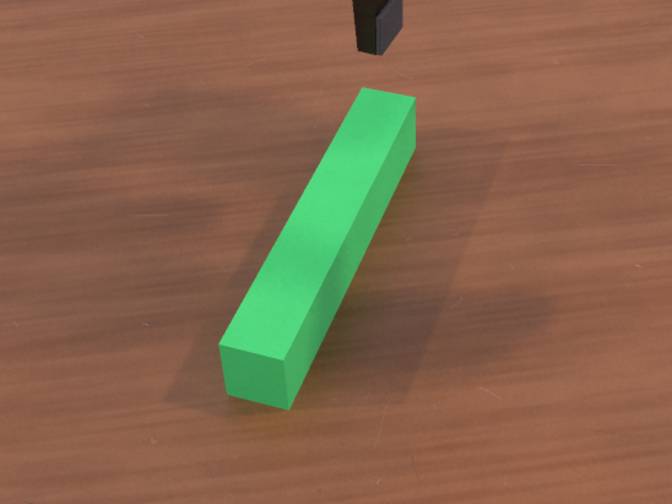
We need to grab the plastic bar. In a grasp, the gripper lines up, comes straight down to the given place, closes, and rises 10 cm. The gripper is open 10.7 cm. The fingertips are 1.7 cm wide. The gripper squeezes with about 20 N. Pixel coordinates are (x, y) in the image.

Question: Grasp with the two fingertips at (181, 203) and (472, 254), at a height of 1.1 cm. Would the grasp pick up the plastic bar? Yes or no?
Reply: Yes
